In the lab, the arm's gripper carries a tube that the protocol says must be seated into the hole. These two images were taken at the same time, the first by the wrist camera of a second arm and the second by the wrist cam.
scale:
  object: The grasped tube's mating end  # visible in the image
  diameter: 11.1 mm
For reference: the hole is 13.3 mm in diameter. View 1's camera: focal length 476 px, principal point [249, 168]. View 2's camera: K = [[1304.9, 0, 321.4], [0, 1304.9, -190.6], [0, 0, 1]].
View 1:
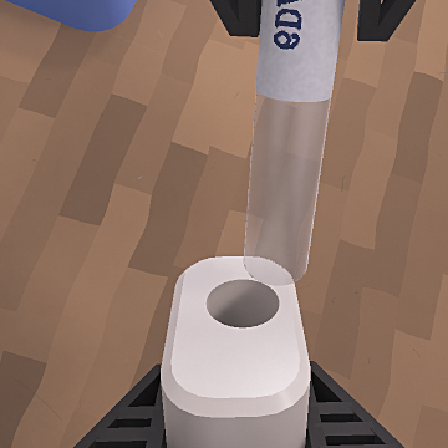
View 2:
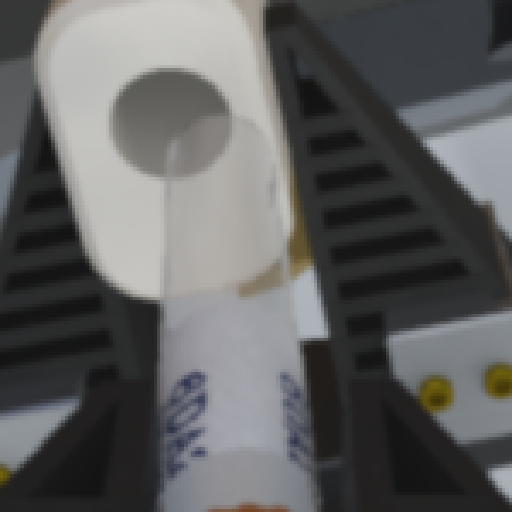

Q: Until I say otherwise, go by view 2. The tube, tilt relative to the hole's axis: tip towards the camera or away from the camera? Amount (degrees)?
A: 0 deg

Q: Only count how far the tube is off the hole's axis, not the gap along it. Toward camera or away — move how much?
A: 0.9 mm away from the camera.

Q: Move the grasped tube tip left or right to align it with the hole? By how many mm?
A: 5.5 mm left

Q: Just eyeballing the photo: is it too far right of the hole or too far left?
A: It's too far right.

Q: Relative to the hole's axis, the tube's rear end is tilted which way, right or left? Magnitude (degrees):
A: 3 deg right

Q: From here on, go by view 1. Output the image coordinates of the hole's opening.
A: [242, 301]

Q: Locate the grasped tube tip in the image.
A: [274, 267]

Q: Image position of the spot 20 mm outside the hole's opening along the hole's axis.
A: [242, 204]

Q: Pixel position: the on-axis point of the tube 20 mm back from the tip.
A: [285, 162]

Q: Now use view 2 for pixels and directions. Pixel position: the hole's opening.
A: [170, 124]

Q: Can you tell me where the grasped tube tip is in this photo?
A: [220, 159]

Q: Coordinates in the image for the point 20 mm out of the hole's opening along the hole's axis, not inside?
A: [155, 229]

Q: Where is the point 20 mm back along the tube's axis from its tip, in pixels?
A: [226, 276]

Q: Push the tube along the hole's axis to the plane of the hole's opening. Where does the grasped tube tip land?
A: [222, 121]

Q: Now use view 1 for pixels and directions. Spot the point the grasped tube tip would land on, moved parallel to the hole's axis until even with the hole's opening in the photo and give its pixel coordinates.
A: [273, 304]
